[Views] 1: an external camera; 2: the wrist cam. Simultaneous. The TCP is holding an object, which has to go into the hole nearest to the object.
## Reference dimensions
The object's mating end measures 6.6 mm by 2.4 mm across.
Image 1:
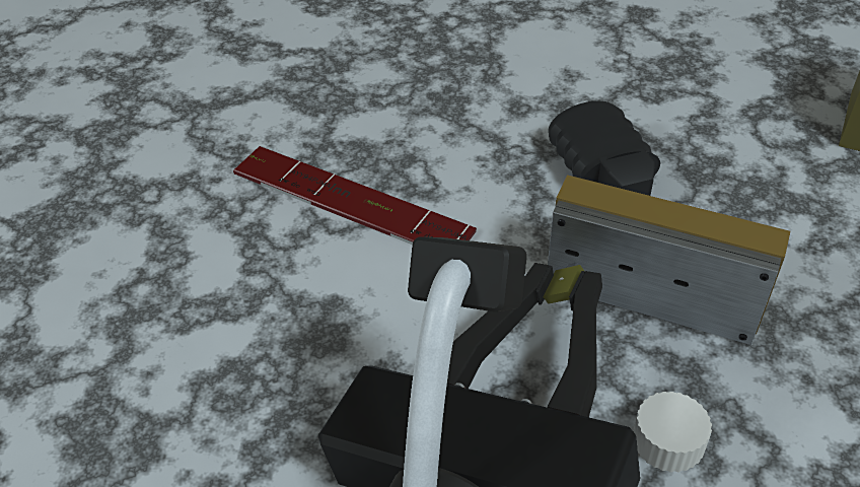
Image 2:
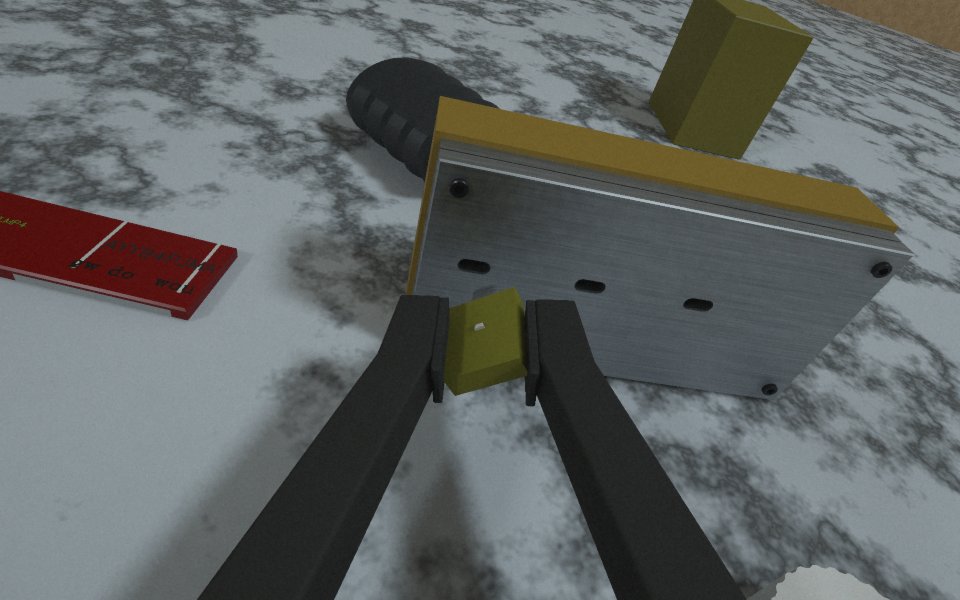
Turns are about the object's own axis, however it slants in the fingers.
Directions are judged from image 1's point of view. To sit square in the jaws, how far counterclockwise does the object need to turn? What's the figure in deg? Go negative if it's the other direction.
-25
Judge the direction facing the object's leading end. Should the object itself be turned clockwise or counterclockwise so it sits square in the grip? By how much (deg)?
25° counterclockwise
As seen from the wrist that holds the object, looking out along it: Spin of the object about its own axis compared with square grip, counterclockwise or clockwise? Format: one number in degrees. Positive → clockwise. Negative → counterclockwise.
-25
